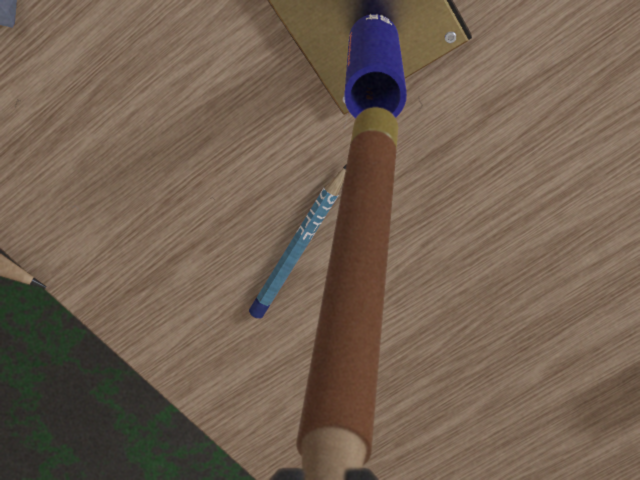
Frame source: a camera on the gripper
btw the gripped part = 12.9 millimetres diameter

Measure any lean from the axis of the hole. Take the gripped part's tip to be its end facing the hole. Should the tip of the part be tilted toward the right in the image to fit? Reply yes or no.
no
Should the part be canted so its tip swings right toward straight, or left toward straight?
Left
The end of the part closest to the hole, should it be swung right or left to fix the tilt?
It should be swung left.
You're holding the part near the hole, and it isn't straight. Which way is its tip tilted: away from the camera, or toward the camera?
toward
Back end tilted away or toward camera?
away
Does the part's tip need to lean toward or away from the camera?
It needs to lean away from the camera.
